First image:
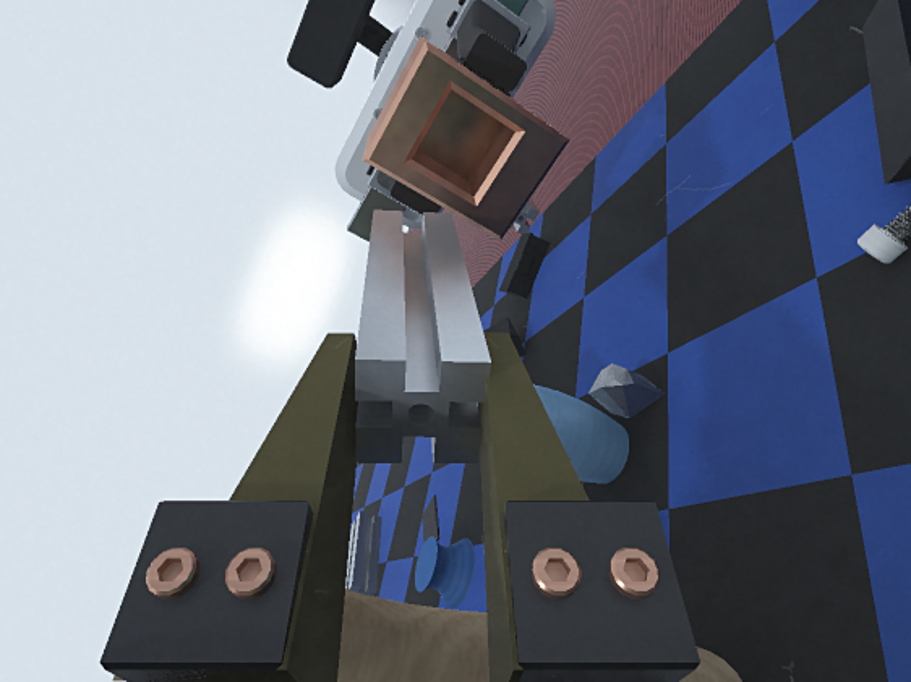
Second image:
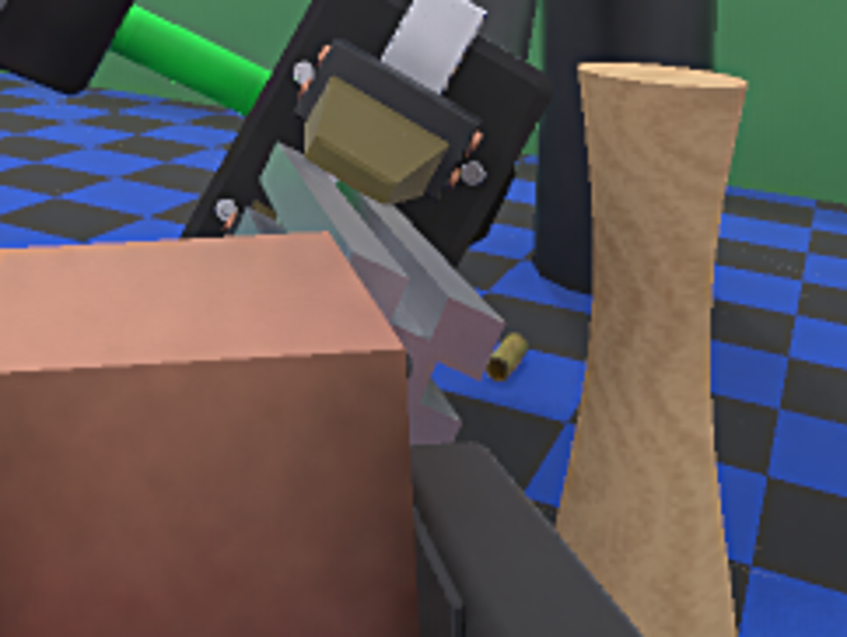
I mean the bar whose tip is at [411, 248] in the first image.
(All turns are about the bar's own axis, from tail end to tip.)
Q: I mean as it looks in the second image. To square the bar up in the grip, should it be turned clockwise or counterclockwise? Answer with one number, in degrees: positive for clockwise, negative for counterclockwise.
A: 4
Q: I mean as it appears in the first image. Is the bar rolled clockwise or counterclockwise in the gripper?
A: clockwise
